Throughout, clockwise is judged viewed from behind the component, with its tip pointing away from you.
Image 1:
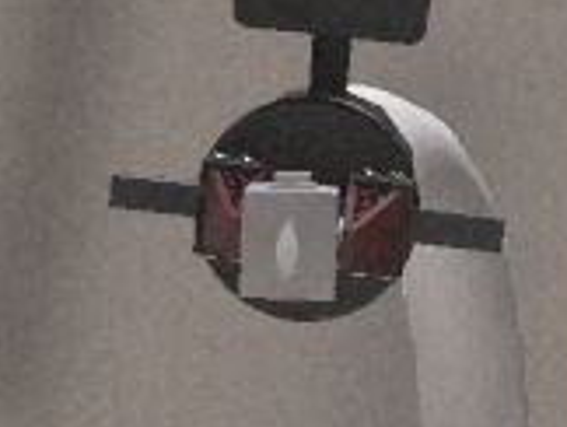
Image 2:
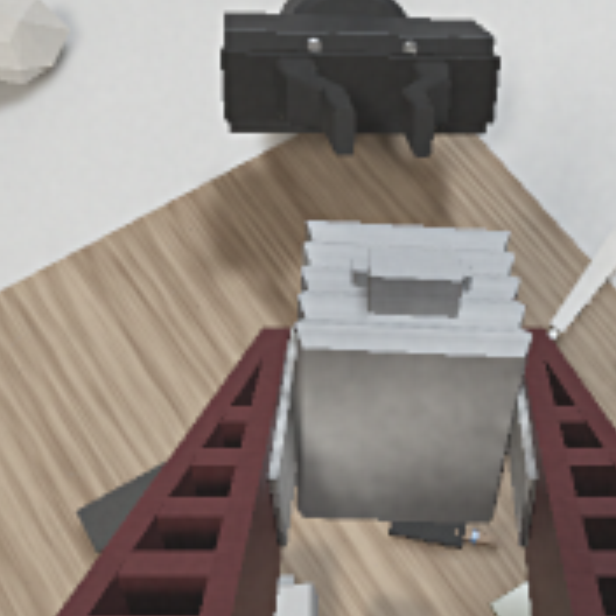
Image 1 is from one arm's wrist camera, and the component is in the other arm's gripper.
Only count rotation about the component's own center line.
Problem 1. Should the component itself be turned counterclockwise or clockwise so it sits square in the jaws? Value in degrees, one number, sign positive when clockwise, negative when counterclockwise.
-4.4
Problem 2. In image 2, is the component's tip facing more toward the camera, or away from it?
Away
